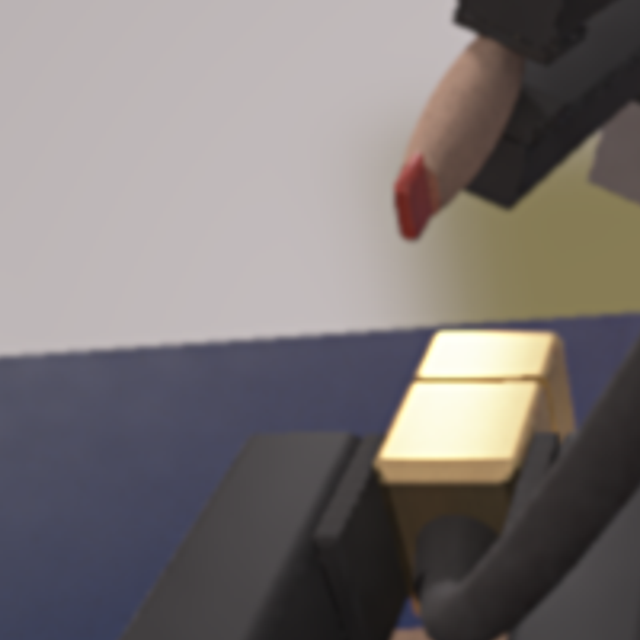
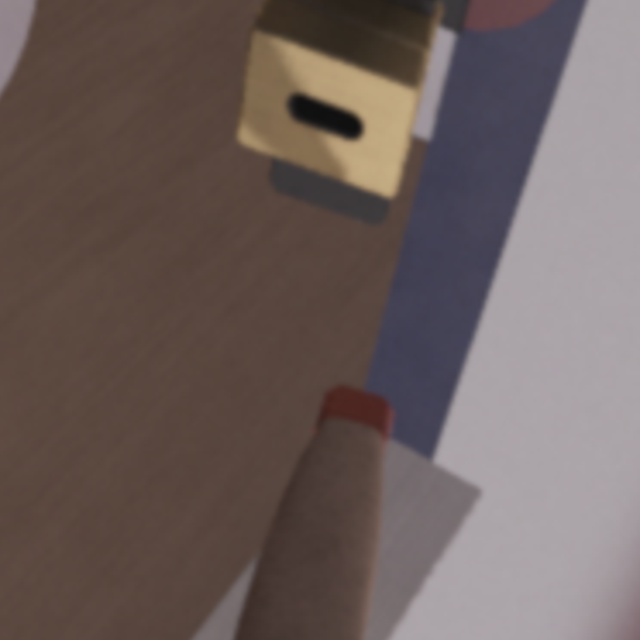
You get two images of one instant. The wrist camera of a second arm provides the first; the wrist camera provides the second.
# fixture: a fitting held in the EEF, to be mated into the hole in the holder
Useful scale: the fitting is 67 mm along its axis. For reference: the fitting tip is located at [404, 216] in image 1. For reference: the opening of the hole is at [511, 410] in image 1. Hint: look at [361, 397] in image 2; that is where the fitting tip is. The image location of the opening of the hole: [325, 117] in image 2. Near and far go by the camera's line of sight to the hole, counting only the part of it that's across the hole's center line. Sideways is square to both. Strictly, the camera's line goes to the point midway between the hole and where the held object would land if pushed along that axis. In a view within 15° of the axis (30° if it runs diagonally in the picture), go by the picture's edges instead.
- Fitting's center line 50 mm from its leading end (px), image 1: [490, 76]
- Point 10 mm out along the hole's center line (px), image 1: [528, 362]
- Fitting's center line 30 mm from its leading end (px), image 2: [314, 582]
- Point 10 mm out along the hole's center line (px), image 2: [310, 161]
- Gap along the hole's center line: 25.0 mm
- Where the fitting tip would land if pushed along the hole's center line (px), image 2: [392, 274]
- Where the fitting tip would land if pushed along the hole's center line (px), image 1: [340, 319]
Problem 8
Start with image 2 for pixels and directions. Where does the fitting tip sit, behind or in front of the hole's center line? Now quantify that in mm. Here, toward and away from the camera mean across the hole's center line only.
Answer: Behind, 14.7 mm
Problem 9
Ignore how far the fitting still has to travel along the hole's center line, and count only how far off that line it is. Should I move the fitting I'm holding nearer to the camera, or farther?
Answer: I should move it nearer.
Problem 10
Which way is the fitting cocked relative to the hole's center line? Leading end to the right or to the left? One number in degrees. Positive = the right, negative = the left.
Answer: 0
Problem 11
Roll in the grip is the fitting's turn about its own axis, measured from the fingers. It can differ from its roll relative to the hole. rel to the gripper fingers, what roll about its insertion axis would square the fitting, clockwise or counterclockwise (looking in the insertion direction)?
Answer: counterclockwise
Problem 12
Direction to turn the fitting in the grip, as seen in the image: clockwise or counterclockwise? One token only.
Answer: counterclockwise
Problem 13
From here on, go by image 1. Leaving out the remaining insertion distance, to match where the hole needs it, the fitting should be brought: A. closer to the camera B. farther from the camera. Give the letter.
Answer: B
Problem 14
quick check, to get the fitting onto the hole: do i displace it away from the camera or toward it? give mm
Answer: away from the camera, 1.0 mm
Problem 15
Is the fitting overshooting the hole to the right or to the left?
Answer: left
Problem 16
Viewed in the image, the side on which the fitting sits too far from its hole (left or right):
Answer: Left
